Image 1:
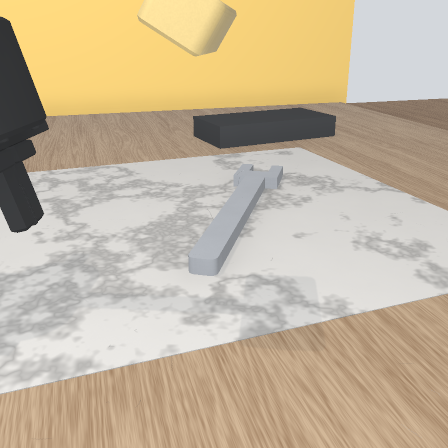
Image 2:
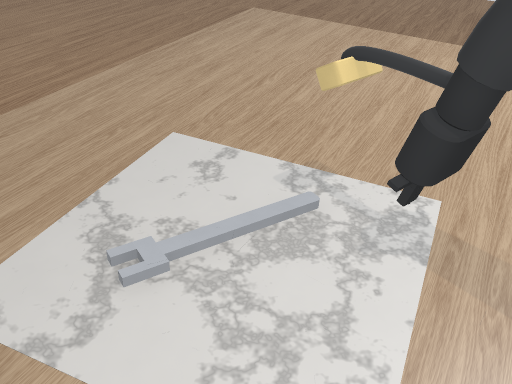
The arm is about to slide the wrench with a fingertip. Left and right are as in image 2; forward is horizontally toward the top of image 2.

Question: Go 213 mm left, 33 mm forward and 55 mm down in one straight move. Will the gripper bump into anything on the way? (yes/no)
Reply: yes
